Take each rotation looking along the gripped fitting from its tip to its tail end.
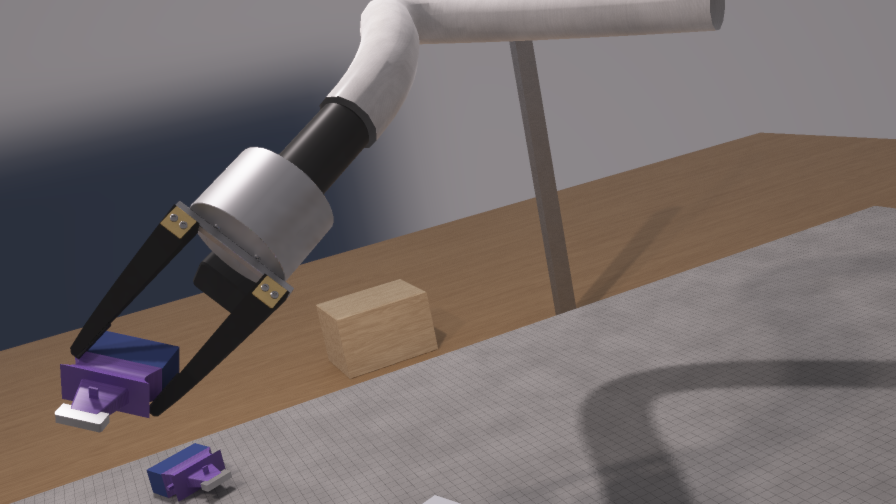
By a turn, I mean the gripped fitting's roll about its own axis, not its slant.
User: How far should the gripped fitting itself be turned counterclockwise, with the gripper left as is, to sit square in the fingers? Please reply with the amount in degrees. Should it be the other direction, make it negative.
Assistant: -26
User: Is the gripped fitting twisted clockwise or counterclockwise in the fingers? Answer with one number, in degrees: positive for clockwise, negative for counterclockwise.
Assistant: -26
